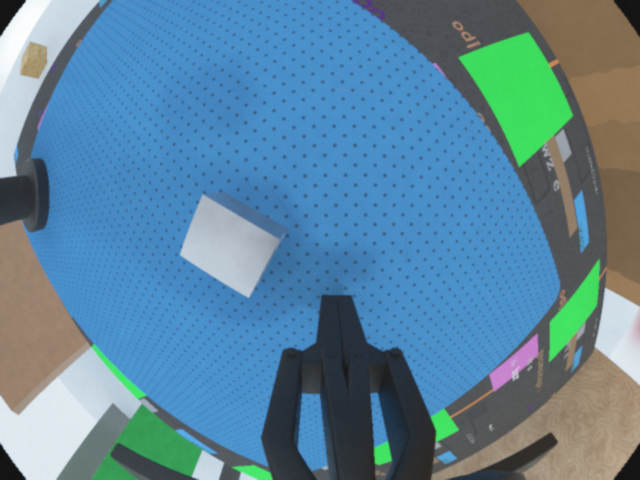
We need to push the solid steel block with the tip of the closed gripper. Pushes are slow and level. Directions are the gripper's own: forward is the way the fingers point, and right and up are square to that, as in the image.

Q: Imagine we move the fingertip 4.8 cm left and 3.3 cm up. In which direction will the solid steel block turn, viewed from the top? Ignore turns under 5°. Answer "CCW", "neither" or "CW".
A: neither
